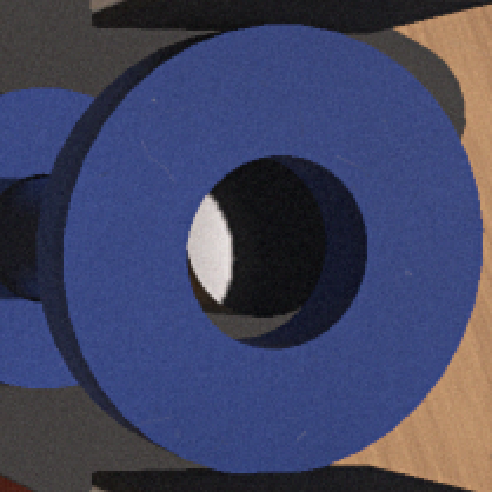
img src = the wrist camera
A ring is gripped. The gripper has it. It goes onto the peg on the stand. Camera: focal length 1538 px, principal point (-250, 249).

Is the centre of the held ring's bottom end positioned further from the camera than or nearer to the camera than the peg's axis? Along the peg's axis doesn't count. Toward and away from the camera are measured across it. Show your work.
Leading end at (240, 246), peg at (264, 234)
Gap along the axis ≈ 3.6 mm
Pushed straight on, it lands at (219, 246)
Its miss has a component of 45.2 px nearer to the camera
Scale that way ≈ 11.15 px/mm
Offset = 45.2 / 11.15 = 4.1 mm
Final answer: nearer

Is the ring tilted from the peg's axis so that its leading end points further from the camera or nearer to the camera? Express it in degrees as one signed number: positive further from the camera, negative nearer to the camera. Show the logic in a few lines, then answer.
If it were straight, the ring would be seen about 28° from end-on
It's seen about 28° from end-on
Its back end leans 28 - 28 = 0°
Final answer: 0

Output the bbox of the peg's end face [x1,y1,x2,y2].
[186, 150, 341, 317]

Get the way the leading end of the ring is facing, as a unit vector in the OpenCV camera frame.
[-0.17, -0.08, 0.98]

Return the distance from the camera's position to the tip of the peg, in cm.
13.6 cm
